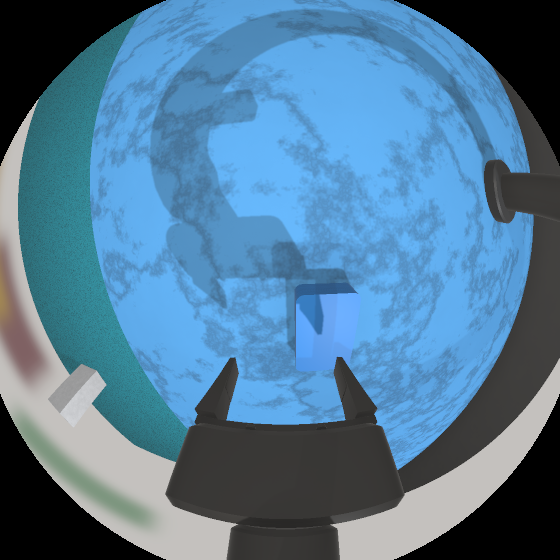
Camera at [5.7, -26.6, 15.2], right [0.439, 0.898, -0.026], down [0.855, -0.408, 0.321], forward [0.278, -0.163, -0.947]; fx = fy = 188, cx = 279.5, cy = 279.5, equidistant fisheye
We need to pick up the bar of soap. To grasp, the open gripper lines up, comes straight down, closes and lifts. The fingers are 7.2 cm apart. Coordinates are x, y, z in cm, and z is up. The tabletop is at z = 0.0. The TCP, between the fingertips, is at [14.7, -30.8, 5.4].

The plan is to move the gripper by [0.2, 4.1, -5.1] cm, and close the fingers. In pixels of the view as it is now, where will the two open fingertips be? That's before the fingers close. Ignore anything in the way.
[288, 315] and [363, 312]

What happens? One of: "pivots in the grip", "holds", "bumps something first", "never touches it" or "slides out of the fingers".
holds

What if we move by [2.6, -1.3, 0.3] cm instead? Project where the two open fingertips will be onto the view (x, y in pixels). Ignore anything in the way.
[241, 391] and [329, 391]

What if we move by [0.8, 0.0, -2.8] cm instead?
[249, 349] and [331, 348]

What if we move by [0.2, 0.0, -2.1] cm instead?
[243, 349] and [330, 349]

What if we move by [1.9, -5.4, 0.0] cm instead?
[201, 391] and [280, 398]
